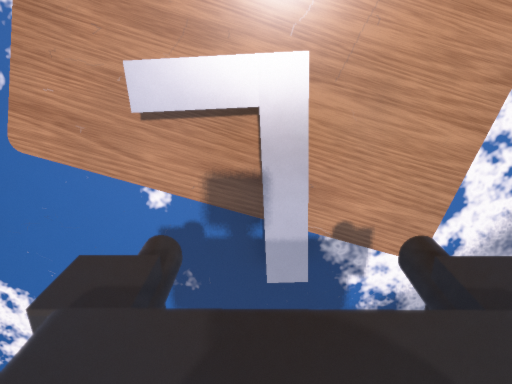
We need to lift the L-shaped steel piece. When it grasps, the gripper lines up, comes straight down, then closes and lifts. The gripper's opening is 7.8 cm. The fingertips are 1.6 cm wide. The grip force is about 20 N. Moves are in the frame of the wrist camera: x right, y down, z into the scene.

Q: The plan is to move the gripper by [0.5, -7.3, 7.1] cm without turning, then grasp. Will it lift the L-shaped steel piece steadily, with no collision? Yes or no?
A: No
